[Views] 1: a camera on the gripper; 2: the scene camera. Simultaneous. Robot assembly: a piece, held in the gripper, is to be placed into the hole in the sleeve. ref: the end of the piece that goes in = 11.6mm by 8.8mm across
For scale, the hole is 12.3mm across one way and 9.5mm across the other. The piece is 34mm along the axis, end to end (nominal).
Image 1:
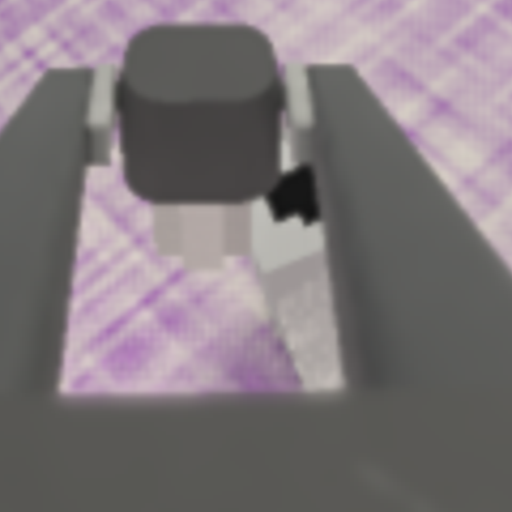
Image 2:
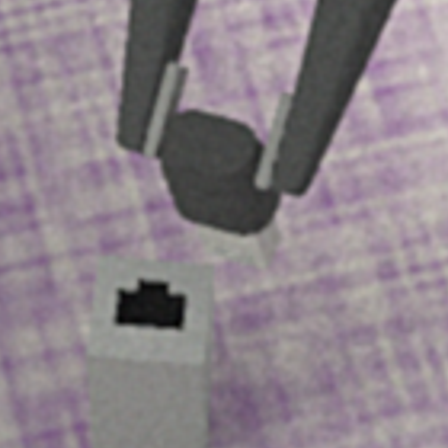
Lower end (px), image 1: (202, 234)
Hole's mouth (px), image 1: (308, 185)
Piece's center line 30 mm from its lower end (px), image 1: (200, 83)
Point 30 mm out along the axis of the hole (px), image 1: (271, 50)
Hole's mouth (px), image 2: (150, 309)
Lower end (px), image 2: (244, 247)
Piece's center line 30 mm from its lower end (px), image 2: (211, 153)
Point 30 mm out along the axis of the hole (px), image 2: (148, 225)
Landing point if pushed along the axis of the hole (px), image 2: (243, 277)
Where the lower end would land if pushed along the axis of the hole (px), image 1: (220, 276)
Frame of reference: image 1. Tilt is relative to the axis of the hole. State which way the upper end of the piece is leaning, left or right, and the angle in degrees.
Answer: Right, 11 degrees
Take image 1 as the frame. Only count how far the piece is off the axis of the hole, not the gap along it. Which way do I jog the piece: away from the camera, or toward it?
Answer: away
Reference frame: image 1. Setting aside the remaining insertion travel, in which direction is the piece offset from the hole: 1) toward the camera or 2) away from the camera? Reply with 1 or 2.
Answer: 1
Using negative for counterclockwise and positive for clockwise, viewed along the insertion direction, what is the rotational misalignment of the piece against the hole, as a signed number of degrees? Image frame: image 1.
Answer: +18°
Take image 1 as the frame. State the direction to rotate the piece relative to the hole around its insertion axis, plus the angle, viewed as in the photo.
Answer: counterclockwise, 18°
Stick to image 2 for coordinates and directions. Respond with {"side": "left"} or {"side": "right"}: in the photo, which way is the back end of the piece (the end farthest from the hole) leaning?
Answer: {"side": "left"}
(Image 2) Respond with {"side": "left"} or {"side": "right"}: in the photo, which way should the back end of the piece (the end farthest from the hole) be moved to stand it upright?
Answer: {"side": "right"}
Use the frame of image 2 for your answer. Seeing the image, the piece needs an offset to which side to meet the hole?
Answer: The left
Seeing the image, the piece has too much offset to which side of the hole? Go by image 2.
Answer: The right
